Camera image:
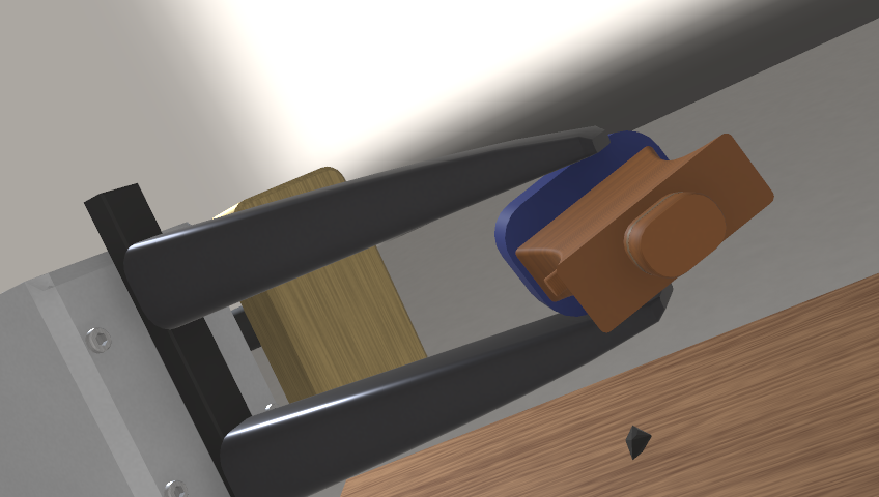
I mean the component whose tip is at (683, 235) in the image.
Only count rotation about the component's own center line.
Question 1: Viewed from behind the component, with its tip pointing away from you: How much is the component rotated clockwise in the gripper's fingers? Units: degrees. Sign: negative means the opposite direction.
13.8
